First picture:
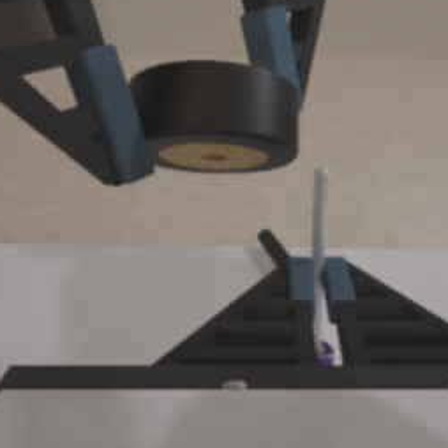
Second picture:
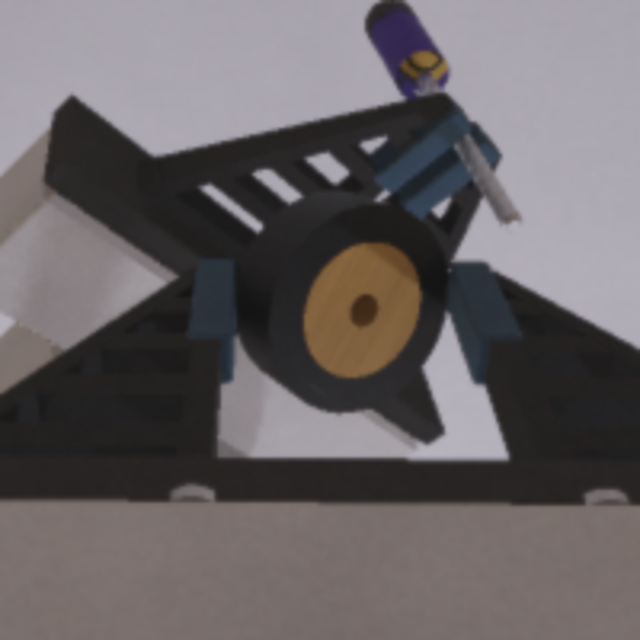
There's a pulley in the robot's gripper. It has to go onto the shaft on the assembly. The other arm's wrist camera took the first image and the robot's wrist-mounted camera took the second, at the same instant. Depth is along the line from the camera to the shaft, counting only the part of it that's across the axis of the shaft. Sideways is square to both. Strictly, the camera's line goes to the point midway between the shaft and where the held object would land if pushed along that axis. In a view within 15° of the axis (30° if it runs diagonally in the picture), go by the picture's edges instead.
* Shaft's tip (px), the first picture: [321, 168]
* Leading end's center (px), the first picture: [214, 157]
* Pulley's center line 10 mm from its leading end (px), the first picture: [215, 101]
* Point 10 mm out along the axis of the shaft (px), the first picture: [323, 123]
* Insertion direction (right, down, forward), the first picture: [0.00, 0.90, 0.44]
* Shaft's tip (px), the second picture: [513, 225]
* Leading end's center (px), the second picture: [321, 288]
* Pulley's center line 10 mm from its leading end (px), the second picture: [360, 308]
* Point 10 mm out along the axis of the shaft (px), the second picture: [538, 265]
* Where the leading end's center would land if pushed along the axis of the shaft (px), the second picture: [309, 249]
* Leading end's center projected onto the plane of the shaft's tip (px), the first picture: [217, 208]
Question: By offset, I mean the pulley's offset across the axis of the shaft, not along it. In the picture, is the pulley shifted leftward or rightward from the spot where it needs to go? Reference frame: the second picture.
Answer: It's shifted leftward.
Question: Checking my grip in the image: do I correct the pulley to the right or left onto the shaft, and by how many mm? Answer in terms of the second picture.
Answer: Right, 30.0 mm
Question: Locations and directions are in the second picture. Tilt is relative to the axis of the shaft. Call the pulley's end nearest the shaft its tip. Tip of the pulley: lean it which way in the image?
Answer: Right
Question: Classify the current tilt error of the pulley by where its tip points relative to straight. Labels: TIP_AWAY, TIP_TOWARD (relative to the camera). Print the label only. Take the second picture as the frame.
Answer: TIP_AWAY
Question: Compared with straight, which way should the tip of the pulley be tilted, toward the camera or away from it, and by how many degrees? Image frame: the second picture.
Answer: Toward the camera, 10°
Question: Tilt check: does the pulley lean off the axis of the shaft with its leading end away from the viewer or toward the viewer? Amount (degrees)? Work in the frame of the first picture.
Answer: Toward, 30°
